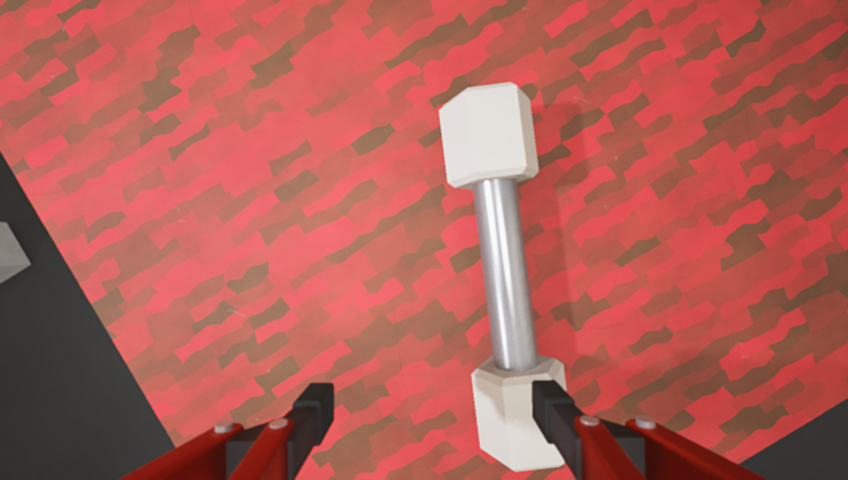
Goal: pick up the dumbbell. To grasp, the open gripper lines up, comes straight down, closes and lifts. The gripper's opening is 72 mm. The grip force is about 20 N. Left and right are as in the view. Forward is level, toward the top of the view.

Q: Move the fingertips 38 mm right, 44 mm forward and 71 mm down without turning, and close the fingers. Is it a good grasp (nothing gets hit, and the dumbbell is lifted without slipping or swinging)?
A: Yes.

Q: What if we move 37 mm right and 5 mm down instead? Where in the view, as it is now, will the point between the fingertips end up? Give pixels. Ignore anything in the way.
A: [530, 395]

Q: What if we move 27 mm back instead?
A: [432, 473]
